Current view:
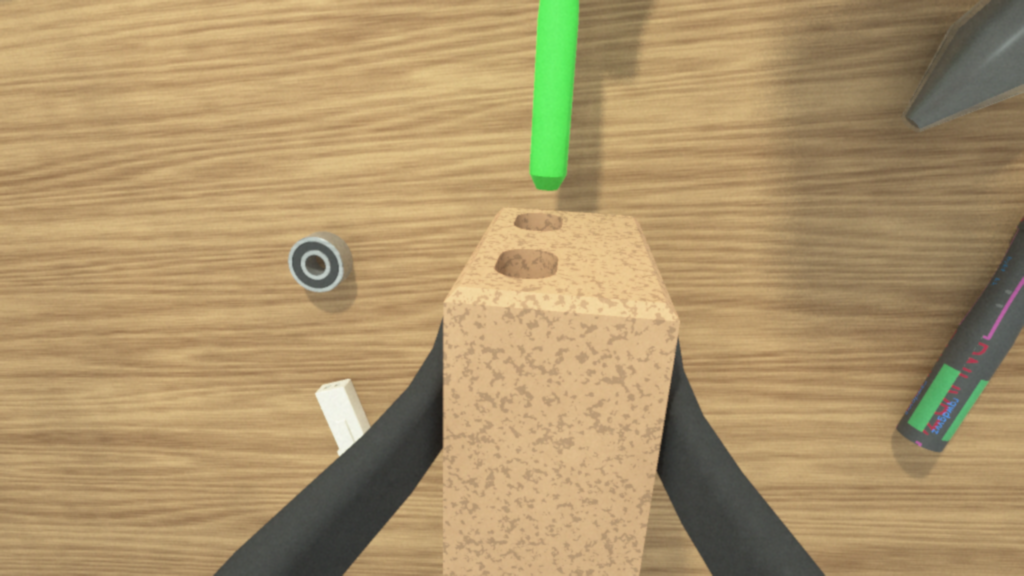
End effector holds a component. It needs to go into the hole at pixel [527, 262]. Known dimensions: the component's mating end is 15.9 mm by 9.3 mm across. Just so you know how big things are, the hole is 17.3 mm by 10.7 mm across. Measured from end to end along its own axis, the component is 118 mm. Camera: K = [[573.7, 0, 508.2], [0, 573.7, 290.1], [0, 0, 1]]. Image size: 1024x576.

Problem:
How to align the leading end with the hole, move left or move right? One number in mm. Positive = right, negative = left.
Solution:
-3.1
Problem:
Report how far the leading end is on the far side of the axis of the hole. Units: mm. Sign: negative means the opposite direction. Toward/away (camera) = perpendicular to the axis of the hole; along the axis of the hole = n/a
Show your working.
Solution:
Leading end at (547, 187), hole at (527, 262)
Gap along the axis ≈ 4.1 mm
Pushed straight in, it lands at (546, 203)
Its miss has a component of 58.4 px away from the camera
Scale that way ≈ 1.14 px/mm
Offset = 58.4 / 1.14 = 51.2 mm
So: 51.2
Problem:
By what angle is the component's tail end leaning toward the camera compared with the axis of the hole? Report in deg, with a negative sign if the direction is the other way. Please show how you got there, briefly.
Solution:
If it were straight, the component would be seen about 80° from end-on
It's seen about 80° from end-on
Its tail end leans 80 - 80 = 0°
So: 0
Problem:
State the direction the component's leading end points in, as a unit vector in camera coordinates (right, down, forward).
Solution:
[-0.04, 0.93, 0.35]
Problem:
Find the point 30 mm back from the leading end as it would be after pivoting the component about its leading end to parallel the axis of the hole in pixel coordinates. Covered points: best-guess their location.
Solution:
(555, 61)
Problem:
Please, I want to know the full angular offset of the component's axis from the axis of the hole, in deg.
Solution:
0 degrees
